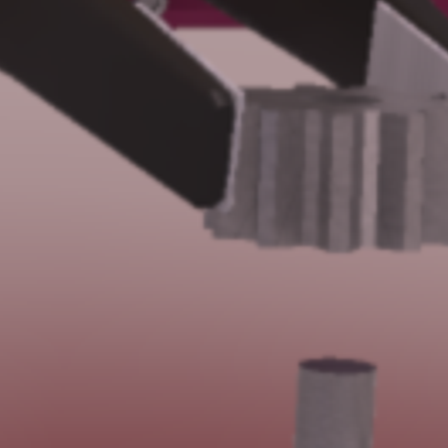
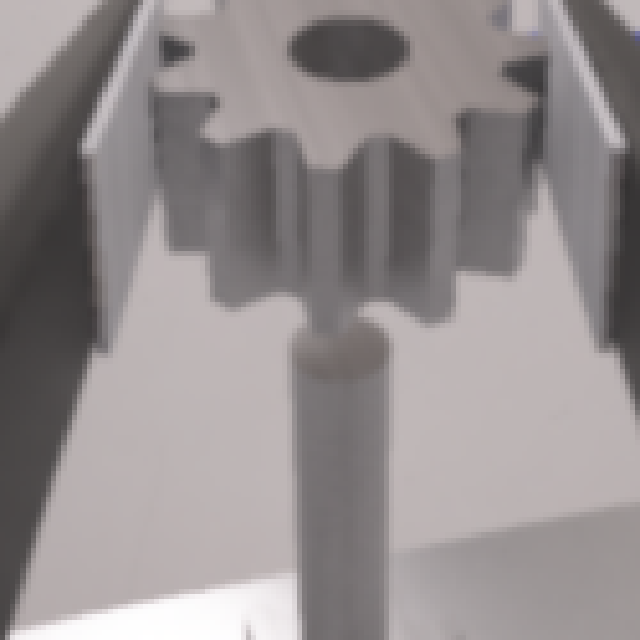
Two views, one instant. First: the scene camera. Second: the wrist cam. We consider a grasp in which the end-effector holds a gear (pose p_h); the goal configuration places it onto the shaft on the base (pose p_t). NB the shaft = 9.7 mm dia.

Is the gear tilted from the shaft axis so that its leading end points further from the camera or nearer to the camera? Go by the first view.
Nearer

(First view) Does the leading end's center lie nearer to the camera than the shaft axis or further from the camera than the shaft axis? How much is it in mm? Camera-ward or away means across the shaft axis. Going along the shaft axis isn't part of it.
0.1 mm nearer
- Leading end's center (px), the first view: (337, 233)
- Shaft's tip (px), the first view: (337, 366)
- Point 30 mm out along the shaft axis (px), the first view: (351, 122)
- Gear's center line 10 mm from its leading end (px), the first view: (340, 152)
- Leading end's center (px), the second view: (348, 207)
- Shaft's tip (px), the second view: (340, 347)
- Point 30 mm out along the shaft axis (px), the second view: (337, 71)
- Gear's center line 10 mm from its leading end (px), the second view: (348, 113)
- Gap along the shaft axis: 16.3 mm
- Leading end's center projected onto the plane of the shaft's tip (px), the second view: (349, 349)
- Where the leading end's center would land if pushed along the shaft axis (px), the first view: (330, 365)

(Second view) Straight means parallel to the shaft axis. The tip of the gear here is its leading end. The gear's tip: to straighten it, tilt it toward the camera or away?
Toward, by 2.4°.
